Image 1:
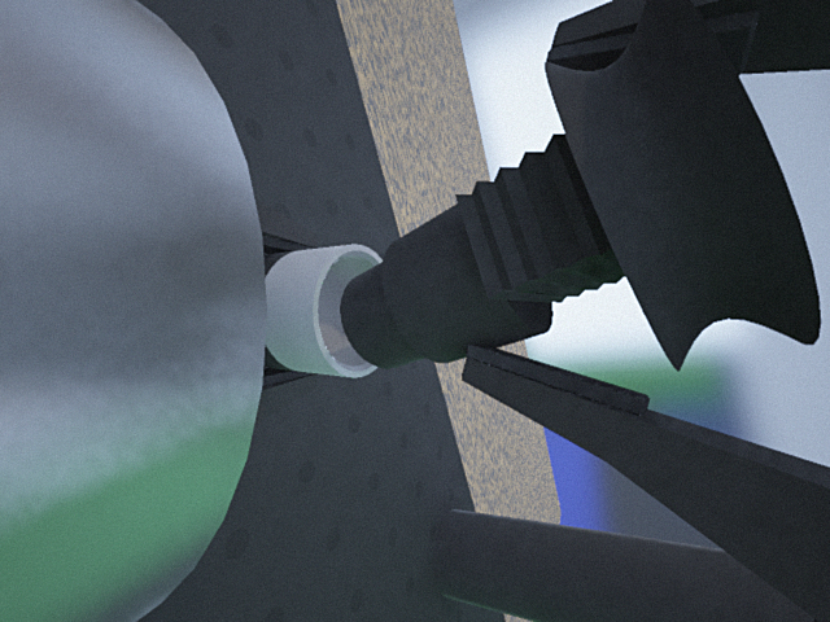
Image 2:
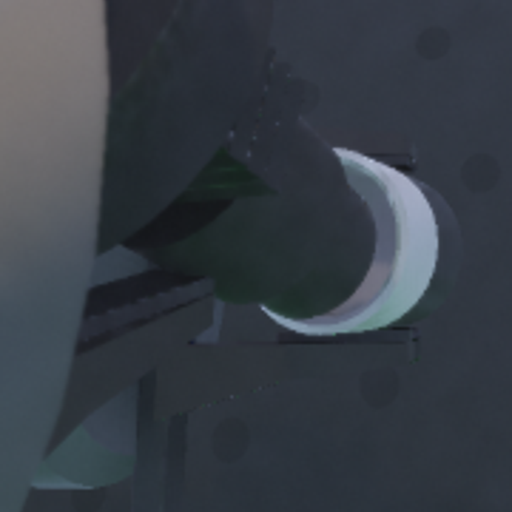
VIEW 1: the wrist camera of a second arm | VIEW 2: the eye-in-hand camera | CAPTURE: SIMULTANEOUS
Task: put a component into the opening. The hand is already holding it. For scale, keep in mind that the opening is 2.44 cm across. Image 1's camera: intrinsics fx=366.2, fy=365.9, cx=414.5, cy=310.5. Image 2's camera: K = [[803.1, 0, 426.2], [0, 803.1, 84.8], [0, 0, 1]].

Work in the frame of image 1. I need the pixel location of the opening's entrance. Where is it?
(361,310)
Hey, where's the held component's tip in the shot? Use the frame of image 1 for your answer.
(377,321)
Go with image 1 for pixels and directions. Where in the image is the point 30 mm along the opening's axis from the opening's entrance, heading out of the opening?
(494,310)
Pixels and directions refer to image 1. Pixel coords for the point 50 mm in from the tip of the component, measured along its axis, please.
(628,210)
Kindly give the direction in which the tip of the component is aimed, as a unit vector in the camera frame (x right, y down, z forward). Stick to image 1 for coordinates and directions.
[-0.76, 0.33, 0.57]
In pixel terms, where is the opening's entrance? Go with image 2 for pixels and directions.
(321,238)
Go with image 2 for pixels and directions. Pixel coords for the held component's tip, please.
(316,252)
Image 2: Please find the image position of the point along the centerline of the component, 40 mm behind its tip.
(143,120)
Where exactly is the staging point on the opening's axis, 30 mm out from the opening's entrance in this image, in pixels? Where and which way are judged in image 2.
(221,221)
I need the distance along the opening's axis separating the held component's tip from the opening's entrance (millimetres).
3.7 mm
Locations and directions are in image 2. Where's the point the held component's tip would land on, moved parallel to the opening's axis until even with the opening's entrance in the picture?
(326,253)
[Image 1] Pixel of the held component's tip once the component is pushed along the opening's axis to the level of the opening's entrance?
(363,321)
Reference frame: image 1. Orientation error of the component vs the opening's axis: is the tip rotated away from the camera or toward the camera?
Away
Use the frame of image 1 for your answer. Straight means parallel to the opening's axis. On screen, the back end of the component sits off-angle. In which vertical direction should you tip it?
Down
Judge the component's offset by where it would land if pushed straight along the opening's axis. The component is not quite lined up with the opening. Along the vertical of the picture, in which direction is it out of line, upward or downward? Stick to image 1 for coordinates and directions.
Downward
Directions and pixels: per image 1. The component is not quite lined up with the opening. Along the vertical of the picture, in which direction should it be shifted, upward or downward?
Upward
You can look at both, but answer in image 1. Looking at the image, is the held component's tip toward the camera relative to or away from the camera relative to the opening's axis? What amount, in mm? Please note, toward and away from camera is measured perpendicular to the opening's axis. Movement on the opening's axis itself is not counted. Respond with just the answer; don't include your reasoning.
Away, 0.8 mm
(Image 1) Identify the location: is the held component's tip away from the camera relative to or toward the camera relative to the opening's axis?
Away
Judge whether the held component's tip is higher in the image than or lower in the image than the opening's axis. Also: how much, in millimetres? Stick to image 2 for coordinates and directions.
Lower, 2.2 mm
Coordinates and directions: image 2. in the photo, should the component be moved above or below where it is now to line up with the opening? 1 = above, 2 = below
1
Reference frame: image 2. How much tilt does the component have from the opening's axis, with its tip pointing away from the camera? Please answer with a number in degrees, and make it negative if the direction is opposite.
-10
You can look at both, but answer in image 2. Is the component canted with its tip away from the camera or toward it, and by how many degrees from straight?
Tip toward the camera, 10°
